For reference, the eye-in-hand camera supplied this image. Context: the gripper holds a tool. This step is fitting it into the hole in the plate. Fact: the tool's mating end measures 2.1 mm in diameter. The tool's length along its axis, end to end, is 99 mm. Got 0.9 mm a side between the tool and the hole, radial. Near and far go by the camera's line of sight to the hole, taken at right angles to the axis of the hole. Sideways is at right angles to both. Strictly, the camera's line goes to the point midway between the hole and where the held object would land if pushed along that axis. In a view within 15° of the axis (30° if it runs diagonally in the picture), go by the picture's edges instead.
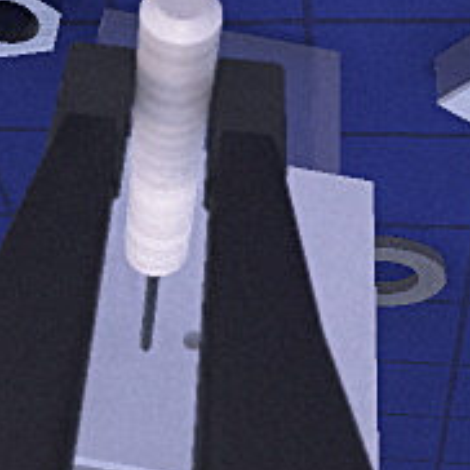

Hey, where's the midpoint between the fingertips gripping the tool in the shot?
(174, 76)
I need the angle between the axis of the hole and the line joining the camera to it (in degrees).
27 degrees
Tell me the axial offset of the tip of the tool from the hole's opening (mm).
2.6 mm
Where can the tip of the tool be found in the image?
(145, 352)
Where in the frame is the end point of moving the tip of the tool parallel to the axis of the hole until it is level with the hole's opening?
(142, 357)
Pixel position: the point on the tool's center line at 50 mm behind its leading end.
(159, 211)
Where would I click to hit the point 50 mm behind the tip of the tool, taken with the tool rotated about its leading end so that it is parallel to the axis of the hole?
(201, 218)
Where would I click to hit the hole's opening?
(193, 340)
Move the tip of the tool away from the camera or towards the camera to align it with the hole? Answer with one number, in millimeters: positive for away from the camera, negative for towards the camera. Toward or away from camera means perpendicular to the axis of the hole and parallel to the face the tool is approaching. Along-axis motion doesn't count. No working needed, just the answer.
7.8
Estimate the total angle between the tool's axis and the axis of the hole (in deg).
7 degrees
